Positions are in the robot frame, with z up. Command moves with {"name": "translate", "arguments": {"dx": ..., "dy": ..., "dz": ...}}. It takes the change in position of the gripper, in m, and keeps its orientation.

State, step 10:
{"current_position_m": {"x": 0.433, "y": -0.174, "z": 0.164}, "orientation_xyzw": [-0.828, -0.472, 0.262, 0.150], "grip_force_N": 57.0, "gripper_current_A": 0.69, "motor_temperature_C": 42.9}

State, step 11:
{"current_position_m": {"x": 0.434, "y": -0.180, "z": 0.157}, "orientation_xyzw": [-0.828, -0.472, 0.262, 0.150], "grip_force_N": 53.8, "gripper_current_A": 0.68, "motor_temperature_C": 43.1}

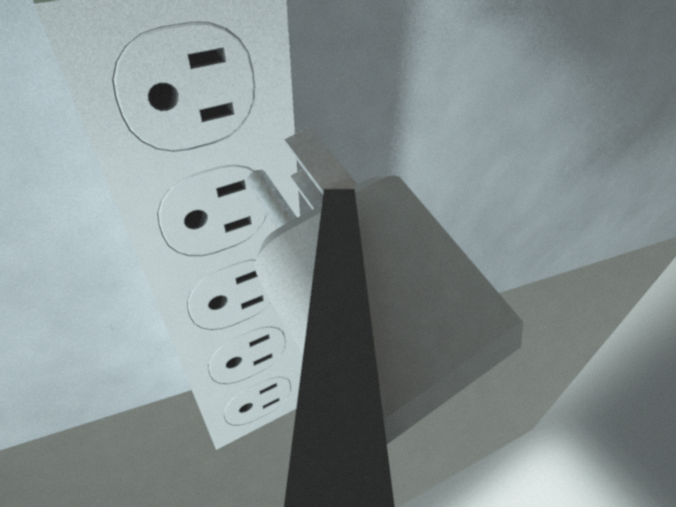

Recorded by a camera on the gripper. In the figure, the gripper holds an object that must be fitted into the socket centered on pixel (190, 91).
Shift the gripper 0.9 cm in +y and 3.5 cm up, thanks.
{"name": "translate", "arguments": {"dx": 0.000, "dy": 0.009, "dz": 0.035}}

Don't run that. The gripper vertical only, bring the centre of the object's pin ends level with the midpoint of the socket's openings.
{"name": "translate", "arguments": {"dx": 0.000, "dy": 0.000, "dz": -0.022}}

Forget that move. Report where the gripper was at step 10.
{"x": 0.433, "y": -0.174, "z": 0.164}
